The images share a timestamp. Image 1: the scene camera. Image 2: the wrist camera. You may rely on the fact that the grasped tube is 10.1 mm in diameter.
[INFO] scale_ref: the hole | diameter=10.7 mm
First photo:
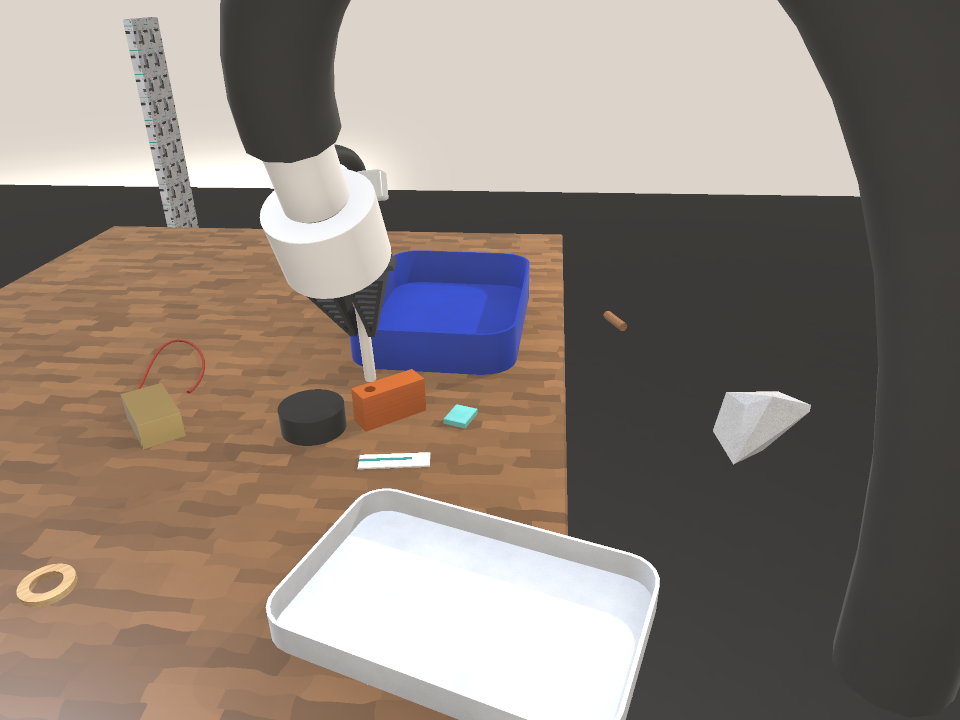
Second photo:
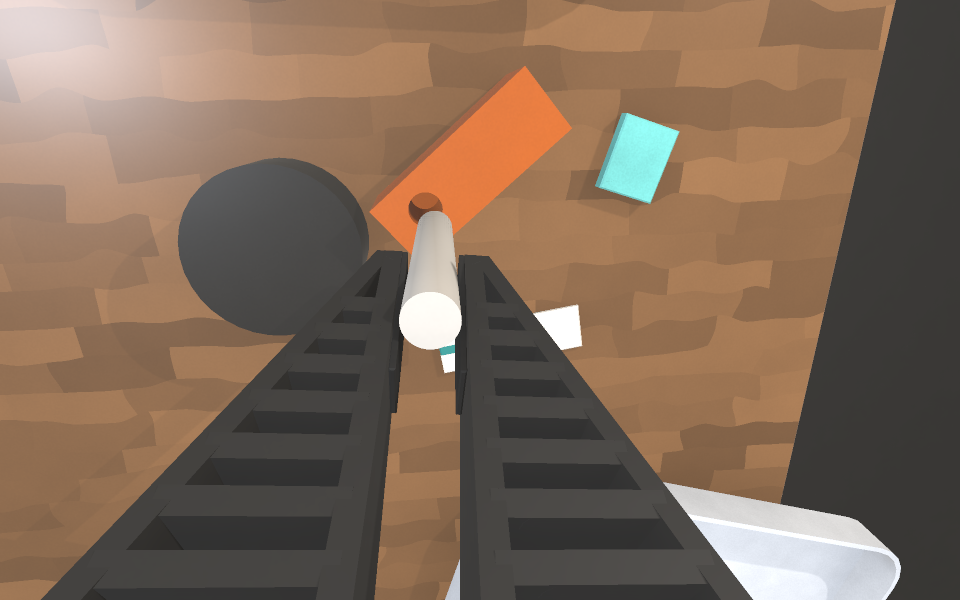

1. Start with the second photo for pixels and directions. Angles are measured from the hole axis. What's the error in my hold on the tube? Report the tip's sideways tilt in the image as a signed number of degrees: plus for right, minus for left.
2°
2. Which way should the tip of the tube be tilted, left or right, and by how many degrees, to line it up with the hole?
Left, 2 degrees
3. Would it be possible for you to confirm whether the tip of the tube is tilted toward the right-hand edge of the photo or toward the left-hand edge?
It is tilted toward the right-hand edge.
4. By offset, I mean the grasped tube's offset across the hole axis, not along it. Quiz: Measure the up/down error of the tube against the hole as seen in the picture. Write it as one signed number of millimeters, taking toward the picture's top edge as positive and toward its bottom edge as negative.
-3 mm
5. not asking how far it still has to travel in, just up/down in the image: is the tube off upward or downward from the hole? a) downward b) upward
a
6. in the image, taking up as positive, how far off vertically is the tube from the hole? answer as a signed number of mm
-3 mm
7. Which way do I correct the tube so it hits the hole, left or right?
left
